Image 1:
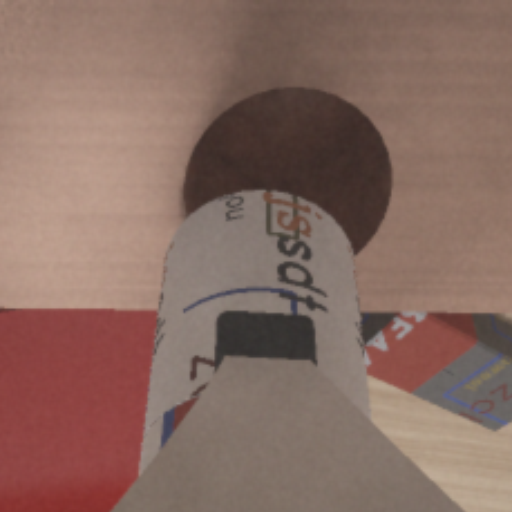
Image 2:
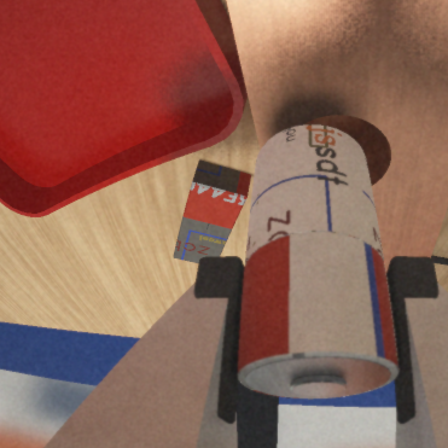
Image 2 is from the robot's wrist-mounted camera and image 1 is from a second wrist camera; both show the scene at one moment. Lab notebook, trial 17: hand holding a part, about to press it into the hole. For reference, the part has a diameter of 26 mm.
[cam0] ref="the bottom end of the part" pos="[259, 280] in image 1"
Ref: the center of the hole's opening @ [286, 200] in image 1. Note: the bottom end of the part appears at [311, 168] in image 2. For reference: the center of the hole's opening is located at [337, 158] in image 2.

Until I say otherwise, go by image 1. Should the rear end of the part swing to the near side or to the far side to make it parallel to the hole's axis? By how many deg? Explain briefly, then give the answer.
Tip at [259, 280]
10 mm back along its center line: [258, 334]
If it were straight, that would be at [259, 336]
The difference has a component of 2.1 px to the near side
At about 5.61 px/mm, that's 2.1 / 5.61 = 0.4 mm
Its rear end leans asin(0.4 / 10) = 2° that way, so its tip points to the far side
=> far side, 2°
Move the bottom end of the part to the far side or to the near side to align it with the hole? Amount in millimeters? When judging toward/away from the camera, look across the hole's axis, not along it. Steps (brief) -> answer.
Image 1: tip at [259, 280], hole at [286, 200]
Image 2: tip at [311, 168], hole at [337, 158]
Let g be the gap along the axis, d the offset away from image 1's camera, and s the offset to the right in image 1
s ≈ -4.1 mm
In image 1 it looks 9.2 mm out along the axis: 0.58 g + 0.81 d + 0.03 s = 9.2
In image 2 it looks -6.3 mm across the axis (right is positive): -1.0 d + 0.06 s = -6.3
Solving: g = 7.6 mm, d = 6.1 mm
=> near side, 6.1 mm
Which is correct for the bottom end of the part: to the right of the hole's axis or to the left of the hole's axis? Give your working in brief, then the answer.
Tip at [259, 280], hole at [286, 200]
Gap along the axis ≈ 7.5 mm
Pushed straight in, it lands at [258, 242]
Its miss has a component of 29.6 px left
Scale that way ≈ 7.29 px/mm
Offset = 29.6 / 7.29 = 4.1 mm
=> left
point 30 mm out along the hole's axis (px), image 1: [295, 380]
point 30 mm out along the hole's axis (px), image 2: [342, 254]
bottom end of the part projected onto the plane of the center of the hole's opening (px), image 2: [311, 149]
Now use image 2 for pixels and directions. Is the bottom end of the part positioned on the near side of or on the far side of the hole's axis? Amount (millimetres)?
near side, 3.3 mm
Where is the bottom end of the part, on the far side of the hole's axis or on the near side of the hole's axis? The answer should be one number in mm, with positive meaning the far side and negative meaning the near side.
-3.3
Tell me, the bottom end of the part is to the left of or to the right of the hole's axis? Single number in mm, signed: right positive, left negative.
-6.5
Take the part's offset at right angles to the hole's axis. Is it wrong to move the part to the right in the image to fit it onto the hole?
No
